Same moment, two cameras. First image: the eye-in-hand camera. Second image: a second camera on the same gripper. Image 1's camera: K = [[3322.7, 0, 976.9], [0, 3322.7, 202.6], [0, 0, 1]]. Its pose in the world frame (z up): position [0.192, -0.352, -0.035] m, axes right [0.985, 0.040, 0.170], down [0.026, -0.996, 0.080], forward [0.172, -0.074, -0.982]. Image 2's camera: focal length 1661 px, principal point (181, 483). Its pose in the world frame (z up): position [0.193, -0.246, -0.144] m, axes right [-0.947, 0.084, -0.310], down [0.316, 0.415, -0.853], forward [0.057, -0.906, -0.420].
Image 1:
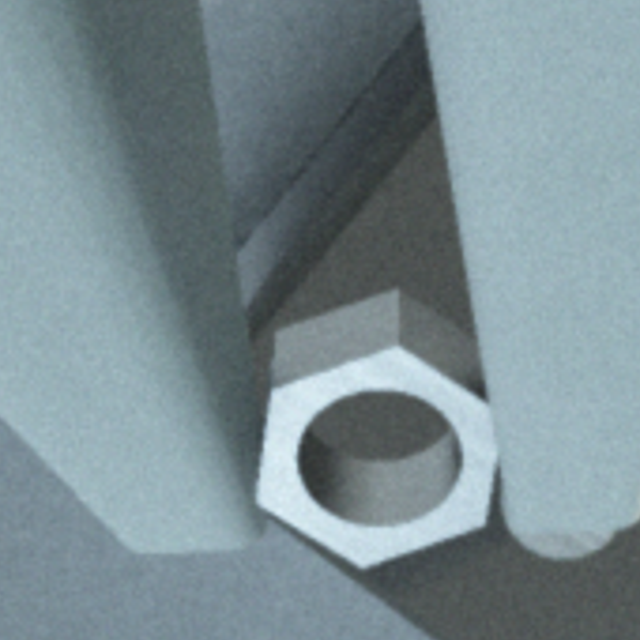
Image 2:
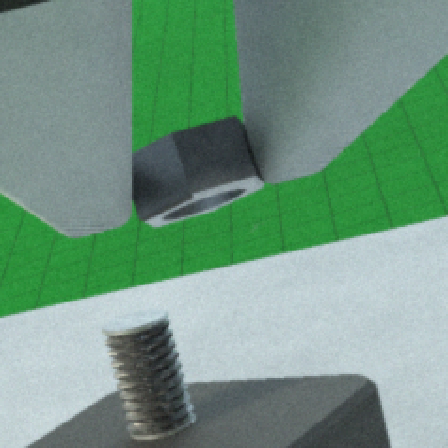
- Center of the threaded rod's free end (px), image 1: (563, 500)
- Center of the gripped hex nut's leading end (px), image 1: (381, 395)
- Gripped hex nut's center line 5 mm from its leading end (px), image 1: (379, 457)
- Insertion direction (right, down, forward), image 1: [-0.09, -0.18, 0.98]
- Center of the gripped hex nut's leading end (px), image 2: (203, 204)
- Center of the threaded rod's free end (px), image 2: (134, 319)
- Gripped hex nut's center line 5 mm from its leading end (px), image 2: (183, 143)
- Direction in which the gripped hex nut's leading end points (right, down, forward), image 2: [0.32, 0.95, 0.02]
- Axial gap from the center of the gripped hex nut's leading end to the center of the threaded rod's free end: 9.1 mm
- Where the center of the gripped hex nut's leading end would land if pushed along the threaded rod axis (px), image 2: (230, 315)
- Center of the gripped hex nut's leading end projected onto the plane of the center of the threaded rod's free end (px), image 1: (398, 348)
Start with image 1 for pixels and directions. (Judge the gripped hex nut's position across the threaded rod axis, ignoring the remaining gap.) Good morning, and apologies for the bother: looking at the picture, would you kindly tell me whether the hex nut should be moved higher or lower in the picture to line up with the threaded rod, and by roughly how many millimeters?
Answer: Lower, by 7.4 mm
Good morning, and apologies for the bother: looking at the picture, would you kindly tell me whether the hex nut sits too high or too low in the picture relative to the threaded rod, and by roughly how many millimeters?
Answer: Too high, by 7.4 mm
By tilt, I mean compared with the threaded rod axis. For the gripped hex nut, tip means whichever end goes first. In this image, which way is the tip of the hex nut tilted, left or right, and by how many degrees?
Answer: Left, 4 degrees
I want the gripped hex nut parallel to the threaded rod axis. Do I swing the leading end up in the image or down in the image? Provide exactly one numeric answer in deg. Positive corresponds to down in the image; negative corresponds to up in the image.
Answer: +18
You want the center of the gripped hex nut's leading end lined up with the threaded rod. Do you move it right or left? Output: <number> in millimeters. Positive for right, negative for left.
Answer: +7.4
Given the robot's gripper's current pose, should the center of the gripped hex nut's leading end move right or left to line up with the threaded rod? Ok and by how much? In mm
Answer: 7.4 mm right
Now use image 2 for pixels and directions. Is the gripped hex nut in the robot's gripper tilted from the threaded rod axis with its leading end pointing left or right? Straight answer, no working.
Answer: Right
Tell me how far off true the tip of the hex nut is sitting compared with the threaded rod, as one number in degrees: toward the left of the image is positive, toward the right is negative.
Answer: -5°
